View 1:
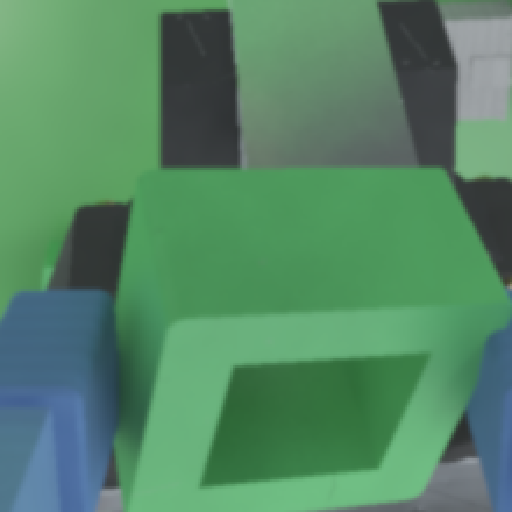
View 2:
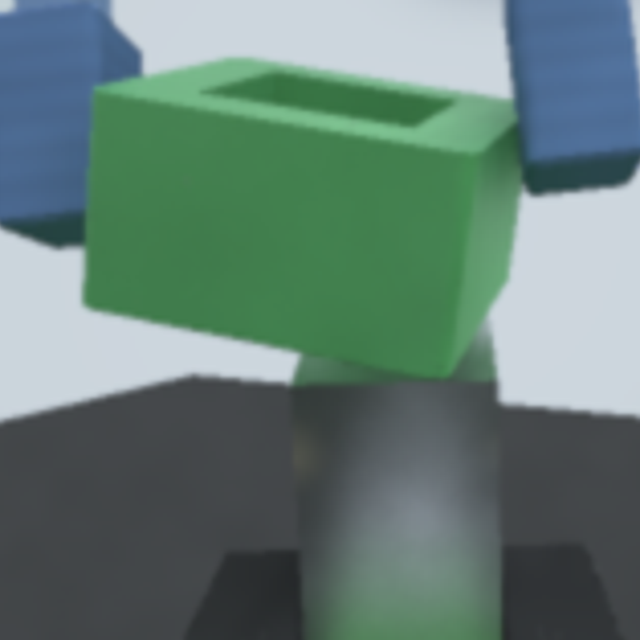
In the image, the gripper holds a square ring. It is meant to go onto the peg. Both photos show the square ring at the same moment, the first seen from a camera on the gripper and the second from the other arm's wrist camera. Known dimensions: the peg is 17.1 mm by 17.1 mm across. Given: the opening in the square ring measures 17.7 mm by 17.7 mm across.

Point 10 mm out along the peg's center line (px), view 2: (393, 237)

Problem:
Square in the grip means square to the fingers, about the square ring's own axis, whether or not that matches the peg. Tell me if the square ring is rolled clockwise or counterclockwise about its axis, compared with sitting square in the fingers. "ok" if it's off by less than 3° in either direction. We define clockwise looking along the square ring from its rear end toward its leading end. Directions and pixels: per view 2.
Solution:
Clockwise
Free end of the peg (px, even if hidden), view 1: (331, 233)

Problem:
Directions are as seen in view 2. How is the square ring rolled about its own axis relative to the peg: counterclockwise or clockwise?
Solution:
Clockwise
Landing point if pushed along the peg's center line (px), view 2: (319, 349)
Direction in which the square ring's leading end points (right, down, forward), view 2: [-0.13, 0.96, 0.25]
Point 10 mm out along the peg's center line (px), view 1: (344, 308)
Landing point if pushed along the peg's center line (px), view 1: (265, 238)

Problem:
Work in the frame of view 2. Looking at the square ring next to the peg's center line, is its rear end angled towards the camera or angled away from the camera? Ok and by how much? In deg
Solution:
Towards, 1°

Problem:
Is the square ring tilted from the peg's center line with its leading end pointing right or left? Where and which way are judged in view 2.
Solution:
Left

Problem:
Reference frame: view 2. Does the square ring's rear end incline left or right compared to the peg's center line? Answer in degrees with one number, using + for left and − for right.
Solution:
-9
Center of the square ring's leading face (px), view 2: (316, 292)
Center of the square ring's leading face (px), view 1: (268, 277)

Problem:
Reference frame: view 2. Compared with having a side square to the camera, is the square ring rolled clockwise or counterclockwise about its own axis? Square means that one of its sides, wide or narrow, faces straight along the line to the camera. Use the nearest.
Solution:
Clockwise

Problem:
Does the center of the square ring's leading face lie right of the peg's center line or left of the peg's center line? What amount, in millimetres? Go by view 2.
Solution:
Left, 6.9 mm

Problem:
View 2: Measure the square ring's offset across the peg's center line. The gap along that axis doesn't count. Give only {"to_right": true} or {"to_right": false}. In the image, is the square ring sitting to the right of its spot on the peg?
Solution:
{"to_right": false}
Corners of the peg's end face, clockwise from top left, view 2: (311, 318), (489, 314), (498, 380), (289, 384)
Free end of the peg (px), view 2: (397, 347)
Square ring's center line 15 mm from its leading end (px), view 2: (334, 122)
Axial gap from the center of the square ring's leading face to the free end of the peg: 5.3 mm
